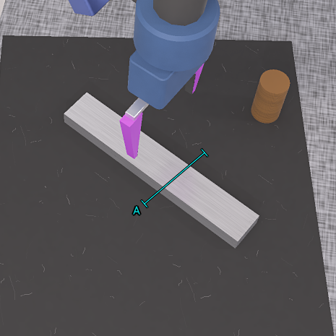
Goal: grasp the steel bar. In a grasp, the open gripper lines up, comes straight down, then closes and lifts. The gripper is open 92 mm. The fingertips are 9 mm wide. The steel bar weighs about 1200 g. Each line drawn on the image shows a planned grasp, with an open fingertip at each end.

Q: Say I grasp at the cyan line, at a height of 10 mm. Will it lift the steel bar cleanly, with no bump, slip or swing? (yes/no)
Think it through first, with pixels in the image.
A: Open fingertips: (144, 203) and (204, 152)
Way in: clear.
The fingers overlap it by 7 mm from their tips.
Width at the pads: 39 mm
Once gripped, the pads press on it about 5° from head-on.
Weight: about 1200 g
Center of mass: (157, 166), 23 mm horizontally from the middle of where it's gripped
That's more twist than the pads can resist.
Answer: no
